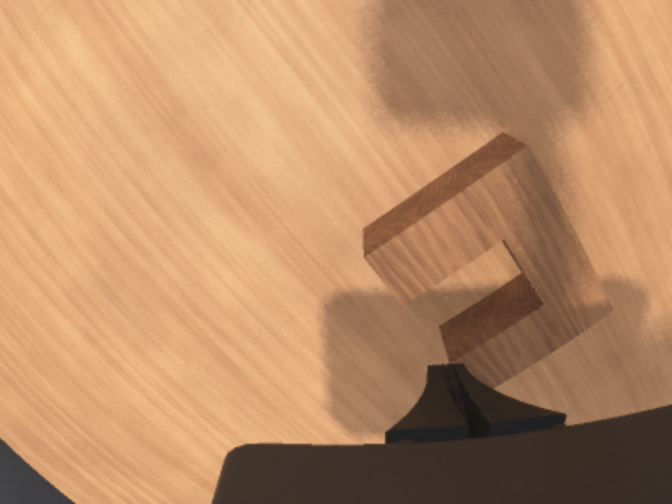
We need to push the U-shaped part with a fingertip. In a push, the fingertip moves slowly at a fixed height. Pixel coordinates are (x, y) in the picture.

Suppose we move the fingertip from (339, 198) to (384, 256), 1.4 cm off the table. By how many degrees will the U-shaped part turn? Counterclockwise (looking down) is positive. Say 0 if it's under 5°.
16
